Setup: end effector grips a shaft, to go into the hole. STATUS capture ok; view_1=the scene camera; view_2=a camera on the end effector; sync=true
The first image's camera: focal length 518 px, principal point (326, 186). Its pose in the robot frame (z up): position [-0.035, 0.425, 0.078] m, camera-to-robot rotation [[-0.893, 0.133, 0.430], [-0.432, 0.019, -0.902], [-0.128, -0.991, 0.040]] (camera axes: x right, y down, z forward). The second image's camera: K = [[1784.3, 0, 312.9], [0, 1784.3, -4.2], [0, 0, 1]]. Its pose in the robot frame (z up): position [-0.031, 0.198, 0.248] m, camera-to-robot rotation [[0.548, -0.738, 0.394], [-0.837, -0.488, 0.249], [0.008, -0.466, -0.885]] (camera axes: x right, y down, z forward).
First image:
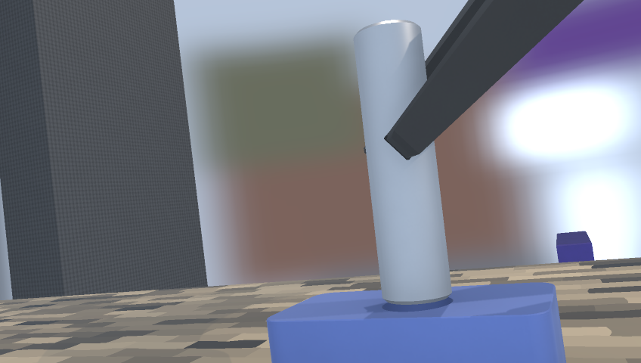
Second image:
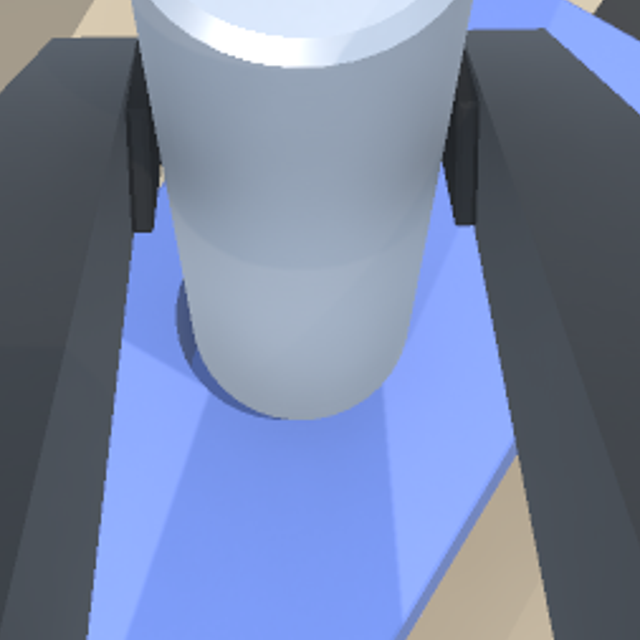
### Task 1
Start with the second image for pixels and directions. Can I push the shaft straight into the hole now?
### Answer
Not yet. Shift the shaft 2 mm left and 1 mm away from the camera. Then push it straight in.
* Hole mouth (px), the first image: (417, 303)
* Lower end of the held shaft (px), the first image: (417, 298)
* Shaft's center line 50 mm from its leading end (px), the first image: (402, 166)
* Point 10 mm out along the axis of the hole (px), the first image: (413, 276)
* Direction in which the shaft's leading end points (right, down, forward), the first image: [0.11, 0.99, -0.04]
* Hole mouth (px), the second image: (284, 311)
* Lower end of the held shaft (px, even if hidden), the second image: (300, 314)
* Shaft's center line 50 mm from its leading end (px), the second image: (301, 164)
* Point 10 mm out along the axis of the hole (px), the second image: (284, 285)
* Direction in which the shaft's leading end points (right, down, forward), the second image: [-0.01, 0.45, 0.89]
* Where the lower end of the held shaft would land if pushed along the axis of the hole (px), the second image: (300, 318)
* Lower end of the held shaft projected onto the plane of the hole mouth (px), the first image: (417, 302)

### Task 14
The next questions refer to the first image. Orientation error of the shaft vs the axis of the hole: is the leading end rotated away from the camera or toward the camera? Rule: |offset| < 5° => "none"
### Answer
none
